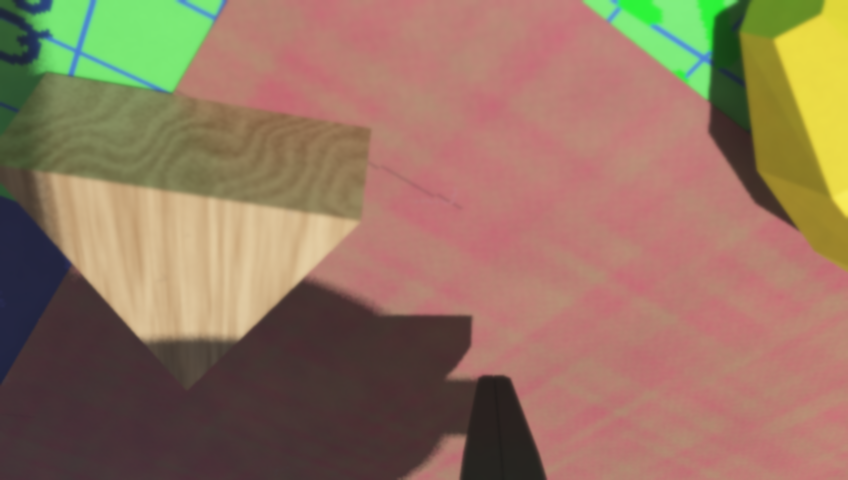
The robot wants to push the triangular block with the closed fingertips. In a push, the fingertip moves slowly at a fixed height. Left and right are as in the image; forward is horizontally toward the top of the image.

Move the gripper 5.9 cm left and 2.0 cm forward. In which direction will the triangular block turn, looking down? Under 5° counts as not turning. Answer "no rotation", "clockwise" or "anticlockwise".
clockwise
